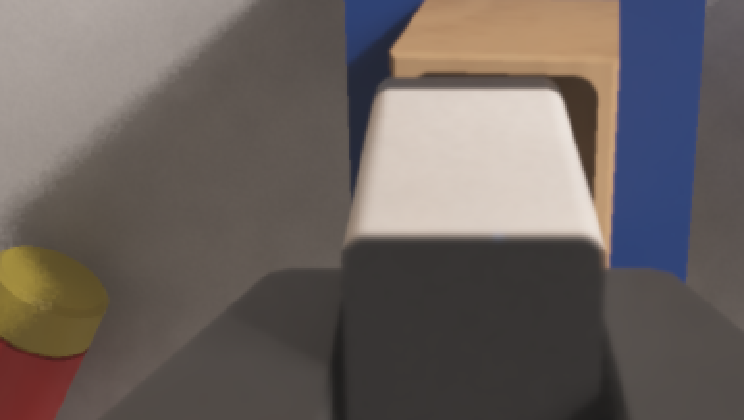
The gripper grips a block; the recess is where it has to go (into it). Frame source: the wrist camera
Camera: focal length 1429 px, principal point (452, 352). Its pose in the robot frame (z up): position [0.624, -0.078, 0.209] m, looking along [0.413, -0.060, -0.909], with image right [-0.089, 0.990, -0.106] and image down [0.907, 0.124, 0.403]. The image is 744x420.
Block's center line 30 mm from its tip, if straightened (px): (419, 345)
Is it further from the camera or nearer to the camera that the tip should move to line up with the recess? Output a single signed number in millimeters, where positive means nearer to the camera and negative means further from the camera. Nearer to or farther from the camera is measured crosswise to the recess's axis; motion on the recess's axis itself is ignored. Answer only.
0
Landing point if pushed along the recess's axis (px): (470, 184)
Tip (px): (467, 196)
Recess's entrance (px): (501, 195)
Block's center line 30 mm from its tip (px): (471, 345)
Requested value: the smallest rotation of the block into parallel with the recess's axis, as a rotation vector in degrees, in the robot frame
[6, 1, 0]
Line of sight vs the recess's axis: 18°
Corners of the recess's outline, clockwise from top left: (408, 71), (599, 75), (589, 312), (411, 305)
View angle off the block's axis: 18°
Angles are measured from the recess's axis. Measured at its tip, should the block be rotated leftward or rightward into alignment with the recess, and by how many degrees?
Rightward, 6°
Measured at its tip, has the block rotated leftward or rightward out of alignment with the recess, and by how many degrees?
Leftward, 6°
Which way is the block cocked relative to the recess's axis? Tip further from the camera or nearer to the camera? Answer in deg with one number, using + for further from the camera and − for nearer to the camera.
+2
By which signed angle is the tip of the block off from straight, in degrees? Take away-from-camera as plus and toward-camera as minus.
+2°
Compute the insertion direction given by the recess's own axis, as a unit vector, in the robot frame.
[0.00, 0.00, -1.00]
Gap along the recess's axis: 3 mm
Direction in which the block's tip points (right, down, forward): [0.00, -0.40, 0.91]
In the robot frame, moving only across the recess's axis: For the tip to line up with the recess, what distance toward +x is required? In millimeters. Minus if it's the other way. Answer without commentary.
+1
